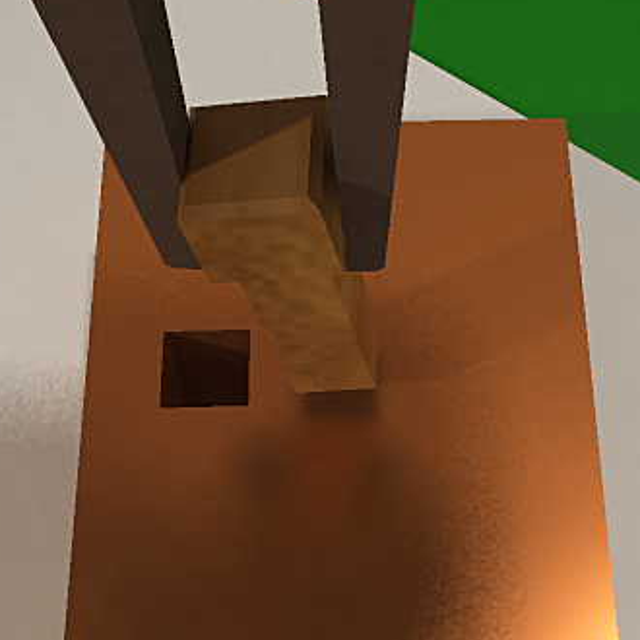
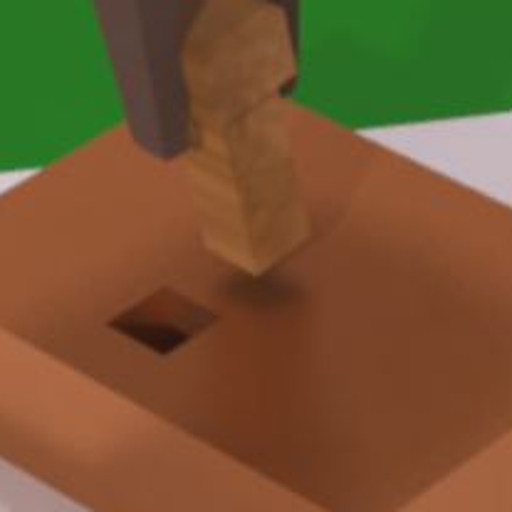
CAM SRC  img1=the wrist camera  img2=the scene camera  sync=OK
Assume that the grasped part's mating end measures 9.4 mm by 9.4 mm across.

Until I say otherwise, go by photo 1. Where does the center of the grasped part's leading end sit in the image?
x=337, y=355
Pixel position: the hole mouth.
x=205, y=368
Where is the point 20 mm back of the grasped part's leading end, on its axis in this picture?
x=295, y=257
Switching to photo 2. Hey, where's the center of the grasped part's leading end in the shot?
x=258, y=241
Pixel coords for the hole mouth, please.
x=164, y=320
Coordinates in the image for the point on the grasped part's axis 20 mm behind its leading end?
x=229, y=119
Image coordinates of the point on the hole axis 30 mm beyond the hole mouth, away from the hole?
x=145, y=117
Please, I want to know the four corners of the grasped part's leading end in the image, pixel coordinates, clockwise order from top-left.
x=206, y=247, x=259, y=207, x=310, y=235, x=257, y=276
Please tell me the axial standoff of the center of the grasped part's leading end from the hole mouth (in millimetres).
4
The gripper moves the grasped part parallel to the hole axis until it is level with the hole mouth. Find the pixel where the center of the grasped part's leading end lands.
x=260, y=265
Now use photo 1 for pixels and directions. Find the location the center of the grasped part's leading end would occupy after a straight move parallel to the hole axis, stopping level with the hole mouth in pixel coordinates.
x=339, y=370
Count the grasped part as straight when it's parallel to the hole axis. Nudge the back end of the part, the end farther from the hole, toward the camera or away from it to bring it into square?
Toward the camera
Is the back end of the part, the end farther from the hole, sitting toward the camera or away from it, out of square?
Away from it
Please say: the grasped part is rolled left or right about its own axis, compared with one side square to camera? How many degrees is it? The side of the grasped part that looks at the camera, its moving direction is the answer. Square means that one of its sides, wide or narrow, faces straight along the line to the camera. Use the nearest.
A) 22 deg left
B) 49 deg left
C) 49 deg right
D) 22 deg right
A
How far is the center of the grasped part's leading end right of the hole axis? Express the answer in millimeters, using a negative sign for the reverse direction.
+16
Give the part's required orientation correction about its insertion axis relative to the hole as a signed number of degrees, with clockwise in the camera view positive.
-3°
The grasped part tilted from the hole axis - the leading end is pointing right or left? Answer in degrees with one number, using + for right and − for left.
+9
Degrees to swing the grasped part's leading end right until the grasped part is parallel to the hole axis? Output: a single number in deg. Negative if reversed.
-9
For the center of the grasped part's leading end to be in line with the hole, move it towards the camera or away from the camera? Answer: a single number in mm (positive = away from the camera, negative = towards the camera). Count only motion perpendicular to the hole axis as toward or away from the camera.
+4
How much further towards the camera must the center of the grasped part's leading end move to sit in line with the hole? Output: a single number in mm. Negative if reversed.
-4
